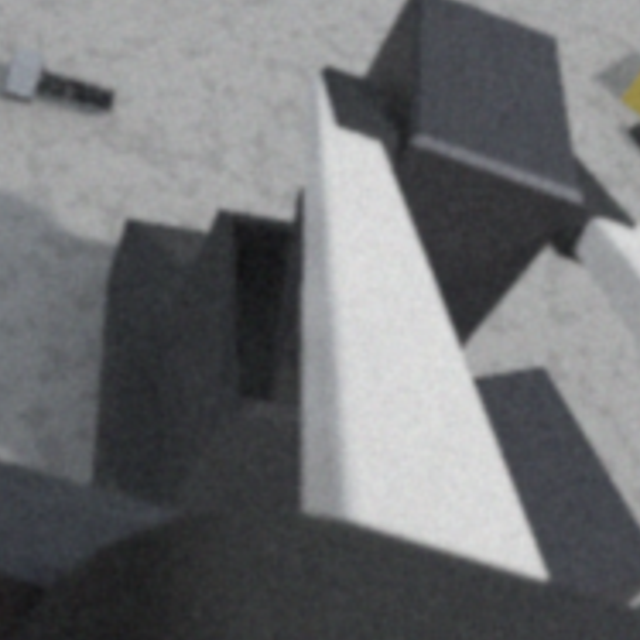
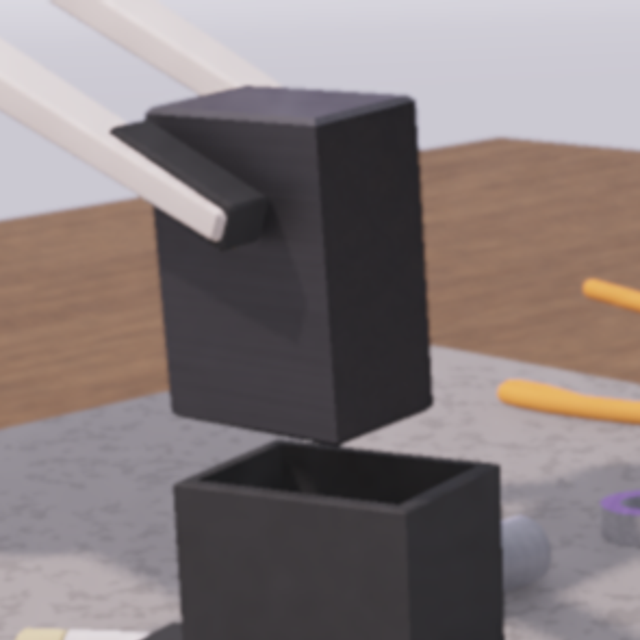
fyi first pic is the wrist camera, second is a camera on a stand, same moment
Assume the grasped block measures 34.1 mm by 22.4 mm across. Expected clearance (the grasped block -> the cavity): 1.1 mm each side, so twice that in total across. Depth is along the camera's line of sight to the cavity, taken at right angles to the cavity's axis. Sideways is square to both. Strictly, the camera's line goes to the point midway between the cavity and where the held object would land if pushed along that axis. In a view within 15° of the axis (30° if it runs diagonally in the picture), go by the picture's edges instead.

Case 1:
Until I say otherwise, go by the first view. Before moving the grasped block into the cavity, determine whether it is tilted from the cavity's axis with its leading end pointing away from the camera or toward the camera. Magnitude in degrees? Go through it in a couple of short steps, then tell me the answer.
If it were straight, the grasped block would be seen about 44° from end-on
It's seen about 45° from end-on
Its rear end leans 45 - 44 = 1° away from the camera, so its leading end points toward the camera
So: Toward, 1°
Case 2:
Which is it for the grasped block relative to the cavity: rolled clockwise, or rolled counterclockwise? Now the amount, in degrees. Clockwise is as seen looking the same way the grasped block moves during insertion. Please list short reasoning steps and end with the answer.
Across its leading end, its midline runs from [288, 278] to [408, 319]
Matched to the cavity, that would run from [288, 286] to [407, 310]
So it's rolled about 10° clockwise
So: Clockwise, 10°
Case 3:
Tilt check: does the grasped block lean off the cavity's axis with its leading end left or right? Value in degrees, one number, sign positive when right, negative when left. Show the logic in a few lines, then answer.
Leading end at [348, 298]
30 mm back along its center line: [432, 173]
If it were straight, that would be at [423, 171]
The difference has a component of 8.8 px right
At about 7.21 px/mm, that's 8.8 / 7.21 = 1.2 mm
Its rear end leans asin(1.2 / 30) = 2° that way, so its leading end points left
So: -2
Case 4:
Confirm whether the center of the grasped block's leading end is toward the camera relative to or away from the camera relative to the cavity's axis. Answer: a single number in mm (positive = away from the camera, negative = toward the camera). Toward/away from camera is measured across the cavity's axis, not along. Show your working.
The first view: leading end at [348, 298], cavity at [305, 313]
The second view: leading end at [301, 414], cavity at [337, 472]
Let g be the gap along the axis, d the offset away from the first view's camera, and s the offset to the right in the first view
s ≈ 4.9 mm
In the first view it looks 5.3 mm out along the axis: 0.67 g + 0.74 d - 0.02 s = 5.3
In the second view it looks 9.2 mm out along the axis: 0.97 g - 0.22 d - 0.13 s = 9.2
Solving: g = 9.8 mm, d = -1.6 mm
So: -1.6
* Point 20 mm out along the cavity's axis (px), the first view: [347, 237]
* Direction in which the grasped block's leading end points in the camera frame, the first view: [-0.32, 0.69, 0.65]
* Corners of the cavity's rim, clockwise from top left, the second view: [195, 480], [281, 443], [477, 465], [398, 505]
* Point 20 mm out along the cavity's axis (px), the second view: [331, 346]
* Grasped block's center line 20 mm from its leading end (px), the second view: [292, 287]
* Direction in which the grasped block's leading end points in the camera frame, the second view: [0.07, 0.95, 0.31]
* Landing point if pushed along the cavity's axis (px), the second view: [304, 476]
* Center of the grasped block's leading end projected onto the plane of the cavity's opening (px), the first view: [328, 334]
